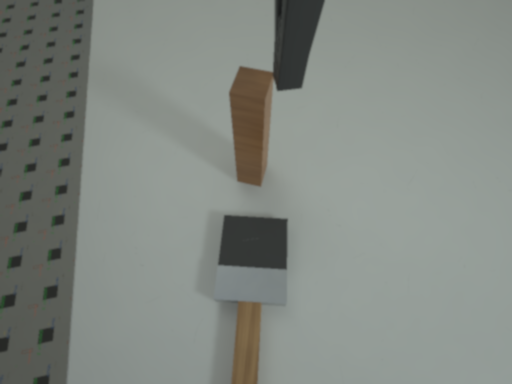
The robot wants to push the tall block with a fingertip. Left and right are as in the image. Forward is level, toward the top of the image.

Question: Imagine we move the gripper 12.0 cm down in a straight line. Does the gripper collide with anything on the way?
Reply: Yes
